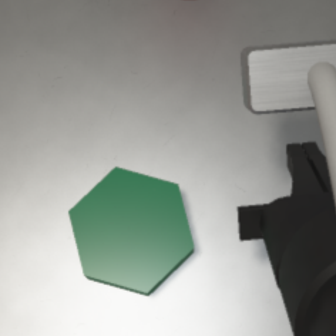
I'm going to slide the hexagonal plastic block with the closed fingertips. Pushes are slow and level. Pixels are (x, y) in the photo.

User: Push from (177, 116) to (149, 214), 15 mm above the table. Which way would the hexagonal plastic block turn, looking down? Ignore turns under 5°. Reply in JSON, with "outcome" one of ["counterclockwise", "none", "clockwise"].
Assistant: {"outcome": "clockwise"}

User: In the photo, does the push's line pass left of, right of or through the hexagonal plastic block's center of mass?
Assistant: Right of it

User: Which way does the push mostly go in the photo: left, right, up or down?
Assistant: down
